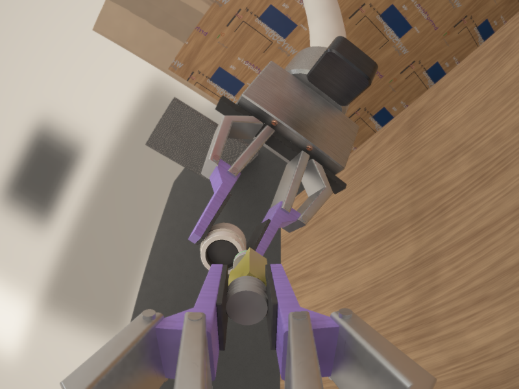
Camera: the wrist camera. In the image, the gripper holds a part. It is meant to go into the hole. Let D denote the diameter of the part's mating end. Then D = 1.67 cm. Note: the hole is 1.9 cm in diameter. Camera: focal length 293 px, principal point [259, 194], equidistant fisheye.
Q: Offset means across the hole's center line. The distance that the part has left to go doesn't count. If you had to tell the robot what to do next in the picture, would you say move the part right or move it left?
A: I'd say move it left.

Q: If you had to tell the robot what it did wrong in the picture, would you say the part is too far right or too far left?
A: I'd say it's too far right.
